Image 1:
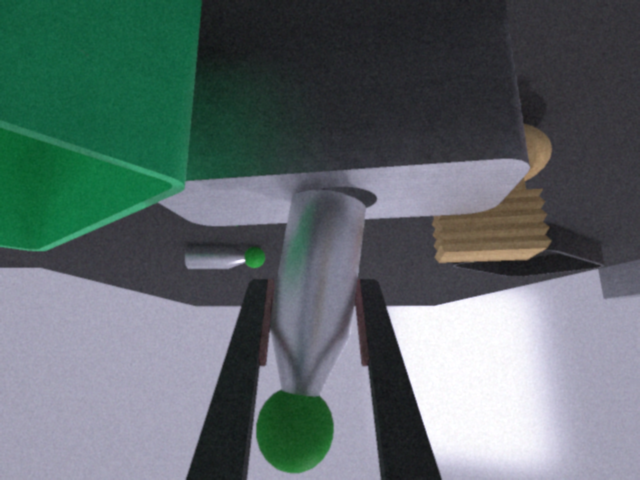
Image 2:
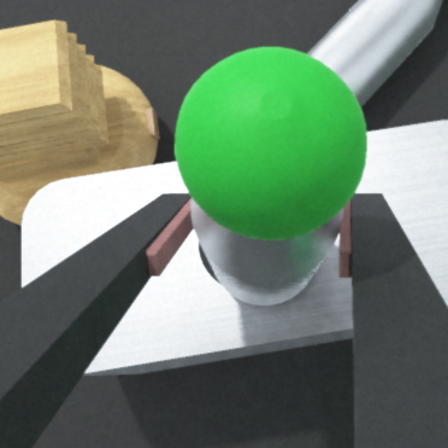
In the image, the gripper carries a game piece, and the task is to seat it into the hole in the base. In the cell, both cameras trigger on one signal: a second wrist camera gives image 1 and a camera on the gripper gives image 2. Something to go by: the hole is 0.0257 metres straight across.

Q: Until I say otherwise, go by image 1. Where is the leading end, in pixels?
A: (328, 204)
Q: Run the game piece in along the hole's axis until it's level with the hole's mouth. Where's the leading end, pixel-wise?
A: (328, 197)
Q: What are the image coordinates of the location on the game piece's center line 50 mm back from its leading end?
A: (304, 362)
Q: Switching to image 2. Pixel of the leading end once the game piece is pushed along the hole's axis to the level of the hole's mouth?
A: (266, 253)
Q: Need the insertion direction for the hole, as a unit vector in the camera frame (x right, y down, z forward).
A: [0.02, 0.30, 0.95]
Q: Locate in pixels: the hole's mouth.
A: (251, 238)
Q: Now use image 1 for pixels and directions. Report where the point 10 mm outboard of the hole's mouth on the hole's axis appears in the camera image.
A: (339, 229)
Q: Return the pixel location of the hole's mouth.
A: (338, 200)
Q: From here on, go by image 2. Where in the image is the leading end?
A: (265, 251)
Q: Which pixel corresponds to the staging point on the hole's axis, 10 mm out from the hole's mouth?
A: (244, 228)
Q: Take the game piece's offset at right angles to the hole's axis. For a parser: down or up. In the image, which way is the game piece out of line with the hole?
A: down
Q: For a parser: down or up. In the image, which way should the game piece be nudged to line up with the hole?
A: up
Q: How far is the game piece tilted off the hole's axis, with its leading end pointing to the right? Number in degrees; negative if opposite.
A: -9
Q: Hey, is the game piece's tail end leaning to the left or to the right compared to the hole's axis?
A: Right
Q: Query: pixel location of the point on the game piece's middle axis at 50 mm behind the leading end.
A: (269, 188)
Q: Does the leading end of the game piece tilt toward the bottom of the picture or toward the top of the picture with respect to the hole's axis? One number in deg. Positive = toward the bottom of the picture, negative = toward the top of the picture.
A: -1
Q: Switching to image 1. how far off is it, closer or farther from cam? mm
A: closer, 3.9 mm
